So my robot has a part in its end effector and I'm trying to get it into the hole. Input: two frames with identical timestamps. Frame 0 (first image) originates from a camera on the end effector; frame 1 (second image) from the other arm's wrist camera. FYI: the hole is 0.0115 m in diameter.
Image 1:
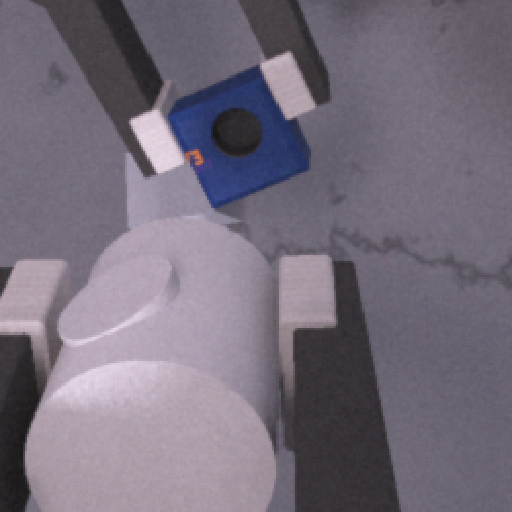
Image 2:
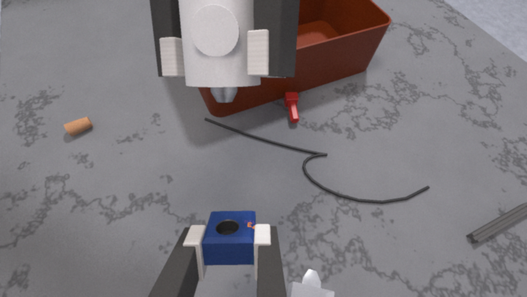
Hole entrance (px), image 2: (227, 226)
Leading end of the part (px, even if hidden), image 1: (189, 279)
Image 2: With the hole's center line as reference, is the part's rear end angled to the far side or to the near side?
Far side
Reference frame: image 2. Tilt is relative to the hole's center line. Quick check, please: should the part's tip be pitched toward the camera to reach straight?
No
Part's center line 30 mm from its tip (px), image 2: (221, 25)
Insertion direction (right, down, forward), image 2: [0.02, 0.93, 0.38]
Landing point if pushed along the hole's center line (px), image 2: (233, 224)
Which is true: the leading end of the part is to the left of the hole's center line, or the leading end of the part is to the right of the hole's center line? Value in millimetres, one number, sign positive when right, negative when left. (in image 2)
3
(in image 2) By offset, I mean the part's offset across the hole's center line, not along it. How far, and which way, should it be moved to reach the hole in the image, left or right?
3 mm left
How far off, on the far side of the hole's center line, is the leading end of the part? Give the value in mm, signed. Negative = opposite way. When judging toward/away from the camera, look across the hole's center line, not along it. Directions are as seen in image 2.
2
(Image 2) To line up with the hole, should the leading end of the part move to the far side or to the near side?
Near side
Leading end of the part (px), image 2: (224, 101)
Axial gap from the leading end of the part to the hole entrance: 65 mm
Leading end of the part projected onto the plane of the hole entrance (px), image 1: (229, 145)
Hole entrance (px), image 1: (237, 133)
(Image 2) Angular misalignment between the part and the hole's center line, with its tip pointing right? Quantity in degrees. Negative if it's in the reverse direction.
-1
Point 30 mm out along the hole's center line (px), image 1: (222, 182)
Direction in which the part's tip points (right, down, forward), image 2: [0.00, 0.96, 0.29]
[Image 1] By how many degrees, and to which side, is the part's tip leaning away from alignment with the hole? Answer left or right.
3 degrees, left
